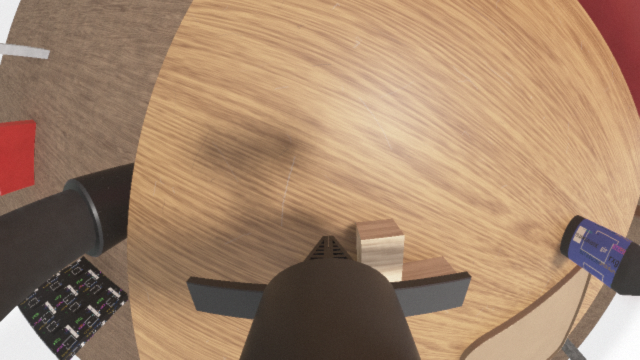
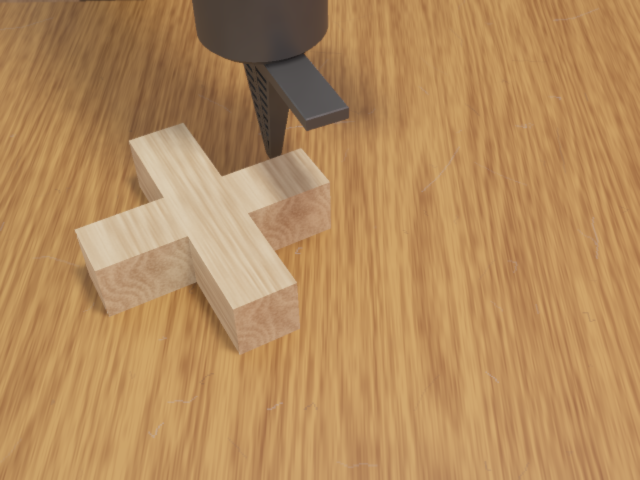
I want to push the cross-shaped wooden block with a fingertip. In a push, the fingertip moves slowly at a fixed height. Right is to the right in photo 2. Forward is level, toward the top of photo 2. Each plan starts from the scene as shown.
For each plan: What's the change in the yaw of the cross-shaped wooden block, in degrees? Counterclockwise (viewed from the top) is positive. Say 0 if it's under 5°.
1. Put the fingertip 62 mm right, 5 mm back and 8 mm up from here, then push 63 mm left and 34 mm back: 0
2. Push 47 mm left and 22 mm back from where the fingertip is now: 18
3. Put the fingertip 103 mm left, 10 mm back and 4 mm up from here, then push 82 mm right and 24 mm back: -27
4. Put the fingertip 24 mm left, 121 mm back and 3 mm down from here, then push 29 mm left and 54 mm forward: -19
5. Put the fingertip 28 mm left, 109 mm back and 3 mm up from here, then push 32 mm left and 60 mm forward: -34
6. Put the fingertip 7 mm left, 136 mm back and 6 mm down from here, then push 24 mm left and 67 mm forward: 0
